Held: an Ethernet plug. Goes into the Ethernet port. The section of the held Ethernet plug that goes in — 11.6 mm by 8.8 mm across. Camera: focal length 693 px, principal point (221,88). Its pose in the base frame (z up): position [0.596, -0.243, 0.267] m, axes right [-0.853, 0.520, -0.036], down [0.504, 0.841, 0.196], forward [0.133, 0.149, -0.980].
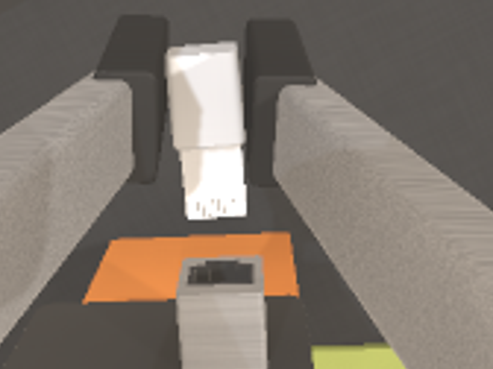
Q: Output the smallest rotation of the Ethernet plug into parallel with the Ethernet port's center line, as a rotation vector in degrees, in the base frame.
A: [1, -1, -2]

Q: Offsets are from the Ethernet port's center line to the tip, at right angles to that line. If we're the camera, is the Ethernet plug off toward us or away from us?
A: toward us

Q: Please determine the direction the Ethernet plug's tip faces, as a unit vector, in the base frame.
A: [0.44, 0.90, -0.03]

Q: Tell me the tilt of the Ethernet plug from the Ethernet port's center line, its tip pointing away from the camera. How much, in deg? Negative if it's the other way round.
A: 1

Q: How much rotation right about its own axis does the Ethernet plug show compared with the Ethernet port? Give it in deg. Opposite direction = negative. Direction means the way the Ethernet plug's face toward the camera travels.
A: 3

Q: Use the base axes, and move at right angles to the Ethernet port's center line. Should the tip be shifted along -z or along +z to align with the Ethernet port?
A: -z

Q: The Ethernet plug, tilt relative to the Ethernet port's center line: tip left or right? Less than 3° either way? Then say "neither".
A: neither
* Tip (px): (217,211)
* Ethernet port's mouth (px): (221,274)
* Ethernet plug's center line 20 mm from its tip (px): (207,115)
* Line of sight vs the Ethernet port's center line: 64°
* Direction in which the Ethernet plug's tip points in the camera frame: [0.09, 0.97, 0.22]
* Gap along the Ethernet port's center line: 18 mm
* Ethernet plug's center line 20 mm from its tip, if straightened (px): (211,114)
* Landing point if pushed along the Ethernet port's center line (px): (222,293)
